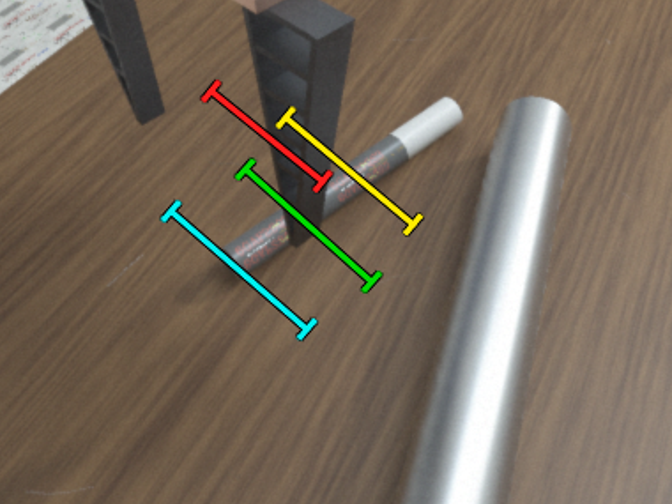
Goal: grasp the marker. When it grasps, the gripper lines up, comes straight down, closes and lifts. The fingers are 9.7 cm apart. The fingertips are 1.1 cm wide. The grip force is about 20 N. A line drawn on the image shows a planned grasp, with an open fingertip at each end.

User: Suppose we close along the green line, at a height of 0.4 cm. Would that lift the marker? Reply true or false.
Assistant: true
